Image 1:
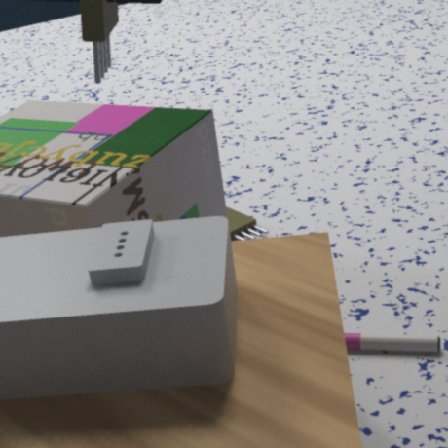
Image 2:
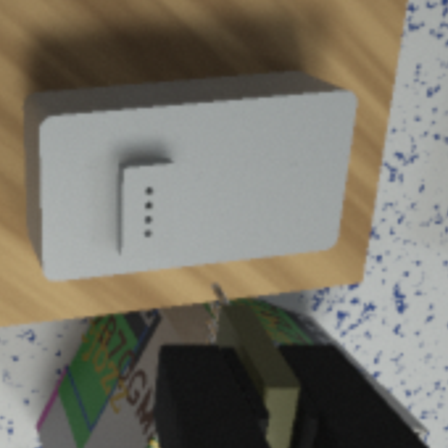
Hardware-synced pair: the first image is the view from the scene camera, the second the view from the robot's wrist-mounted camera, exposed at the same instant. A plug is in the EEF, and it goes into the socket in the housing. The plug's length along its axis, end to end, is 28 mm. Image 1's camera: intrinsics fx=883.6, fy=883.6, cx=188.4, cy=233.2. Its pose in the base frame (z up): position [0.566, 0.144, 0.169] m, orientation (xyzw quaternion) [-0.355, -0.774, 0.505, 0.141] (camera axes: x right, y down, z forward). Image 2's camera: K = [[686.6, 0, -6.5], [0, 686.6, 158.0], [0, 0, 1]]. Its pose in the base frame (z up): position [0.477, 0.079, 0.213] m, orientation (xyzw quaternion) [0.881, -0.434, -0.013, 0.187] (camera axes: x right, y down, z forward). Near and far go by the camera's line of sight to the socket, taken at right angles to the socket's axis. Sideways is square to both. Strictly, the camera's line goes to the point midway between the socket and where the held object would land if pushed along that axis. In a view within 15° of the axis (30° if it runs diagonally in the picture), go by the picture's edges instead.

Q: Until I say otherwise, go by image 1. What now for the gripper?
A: Swing the plug's tail end 8° left and 2° away from the camera, pivoting on its tip. Roll it 3° counterclockwise, as seen from its tail end. Shift the plug 3.2 mm left. Then slide it straight in.
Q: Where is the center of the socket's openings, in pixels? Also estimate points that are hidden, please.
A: [121, 243]
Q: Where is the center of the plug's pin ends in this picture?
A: [103, 74]
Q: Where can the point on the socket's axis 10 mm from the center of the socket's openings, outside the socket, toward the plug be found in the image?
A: [113, 204]
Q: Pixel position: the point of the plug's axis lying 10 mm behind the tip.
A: [100, 26]
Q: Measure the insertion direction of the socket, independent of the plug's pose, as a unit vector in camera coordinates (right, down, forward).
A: [0.14, 0.88, 0.45]
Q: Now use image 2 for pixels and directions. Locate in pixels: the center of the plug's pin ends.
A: [211, 313]
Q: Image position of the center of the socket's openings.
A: [148, 212]
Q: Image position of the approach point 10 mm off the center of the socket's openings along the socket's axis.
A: [165, 232]
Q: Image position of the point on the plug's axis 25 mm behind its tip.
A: [266, 415]
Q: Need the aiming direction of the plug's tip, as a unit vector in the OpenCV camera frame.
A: [0.00, -0.34, 0.94]
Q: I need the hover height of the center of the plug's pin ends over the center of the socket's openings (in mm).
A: 39.6 mm
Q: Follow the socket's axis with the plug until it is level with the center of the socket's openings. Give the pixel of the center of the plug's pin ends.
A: [135, 216]
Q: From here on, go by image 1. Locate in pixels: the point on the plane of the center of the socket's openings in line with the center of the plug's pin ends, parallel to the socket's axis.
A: [135, 241]
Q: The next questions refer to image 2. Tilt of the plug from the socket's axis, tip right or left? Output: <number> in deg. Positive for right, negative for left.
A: 6
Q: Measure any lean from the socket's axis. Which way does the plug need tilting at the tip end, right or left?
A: Left
